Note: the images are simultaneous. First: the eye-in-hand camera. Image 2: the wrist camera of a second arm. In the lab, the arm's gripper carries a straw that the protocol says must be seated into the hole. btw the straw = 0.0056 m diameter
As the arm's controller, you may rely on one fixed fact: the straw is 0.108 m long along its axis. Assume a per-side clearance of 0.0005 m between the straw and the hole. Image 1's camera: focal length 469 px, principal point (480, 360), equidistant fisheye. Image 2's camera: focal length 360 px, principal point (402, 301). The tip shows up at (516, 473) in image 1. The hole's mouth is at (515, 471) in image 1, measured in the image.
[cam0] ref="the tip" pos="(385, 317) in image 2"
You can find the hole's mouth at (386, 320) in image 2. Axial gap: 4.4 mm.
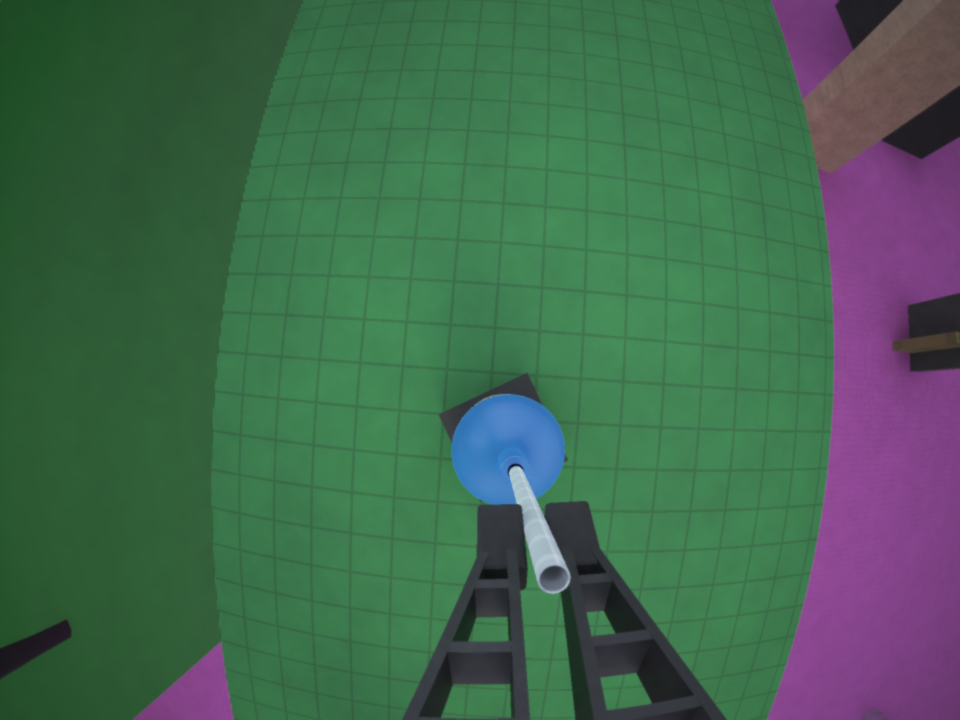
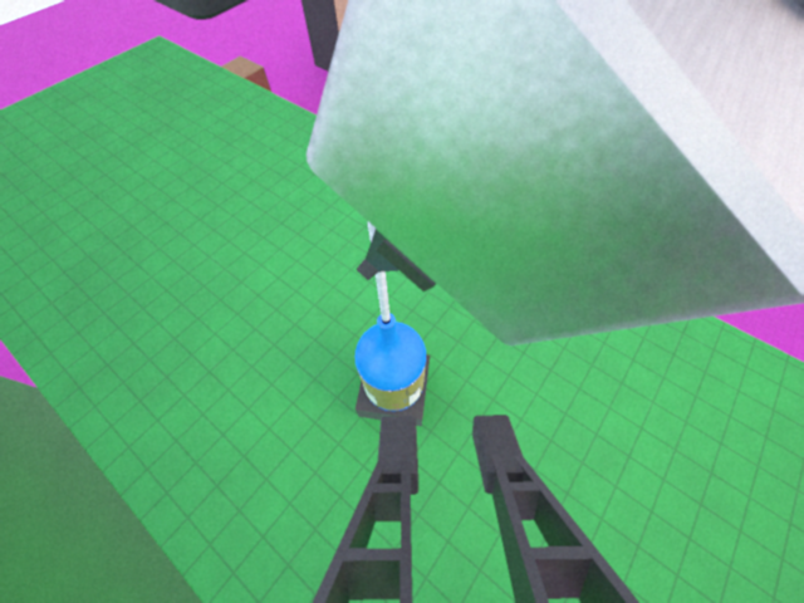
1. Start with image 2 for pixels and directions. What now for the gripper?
It's lined up and straight, so push it straight in.
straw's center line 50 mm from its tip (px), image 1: (526, 502)
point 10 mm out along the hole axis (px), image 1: (517, 475)
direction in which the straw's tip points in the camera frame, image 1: [0.02, 0.07, 1.00]
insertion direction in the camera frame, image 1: [0.02, 0.07, 1.00]
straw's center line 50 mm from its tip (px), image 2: (380, 278)
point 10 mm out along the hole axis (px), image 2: (385, 313)
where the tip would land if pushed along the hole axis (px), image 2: (386, 320)
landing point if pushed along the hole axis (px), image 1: (515, 471)
